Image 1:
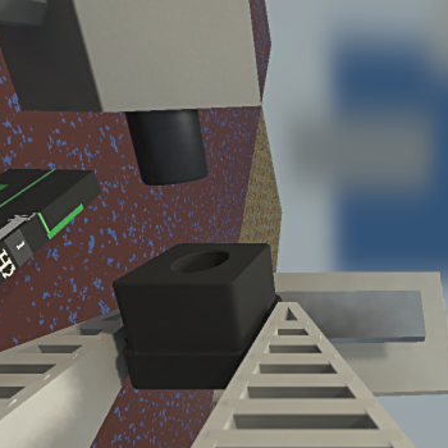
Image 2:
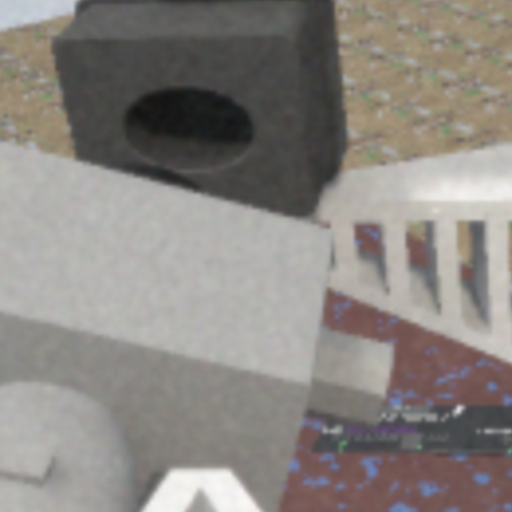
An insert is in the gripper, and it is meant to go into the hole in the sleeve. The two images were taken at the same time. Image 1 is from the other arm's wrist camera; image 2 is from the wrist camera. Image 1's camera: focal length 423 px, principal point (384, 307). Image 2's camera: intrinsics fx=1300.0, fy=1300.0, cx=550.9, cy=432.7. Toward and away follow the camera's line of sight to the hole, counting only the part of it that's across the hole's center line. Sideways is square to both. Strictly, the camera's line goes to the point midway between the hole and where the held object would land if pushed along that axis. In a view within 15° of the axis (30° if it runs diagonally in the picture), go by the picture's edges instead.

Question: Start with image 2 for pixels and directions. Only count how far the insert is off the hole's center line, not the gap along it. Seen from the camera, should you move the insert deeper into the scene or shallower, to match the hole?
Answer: Shallower

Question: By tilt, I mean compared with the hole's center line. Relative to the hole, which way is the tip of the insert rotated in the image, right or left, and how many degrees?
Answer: Left, 3 degrees

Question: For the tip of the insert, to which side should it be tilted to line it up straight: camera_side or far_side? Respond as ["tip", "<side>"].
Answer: ["tip", "camera_side"]

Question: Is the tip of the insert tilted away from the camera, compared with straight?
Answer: Yes

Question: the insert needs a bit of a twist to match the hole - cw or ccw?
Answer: ccw

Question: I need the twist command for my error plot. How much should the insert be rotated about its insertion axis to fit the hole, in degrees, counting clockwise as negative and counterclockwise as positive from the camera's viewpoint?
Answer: 19°

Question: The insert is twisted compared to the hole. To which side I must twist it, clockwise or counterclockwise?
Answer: Counterclockwise
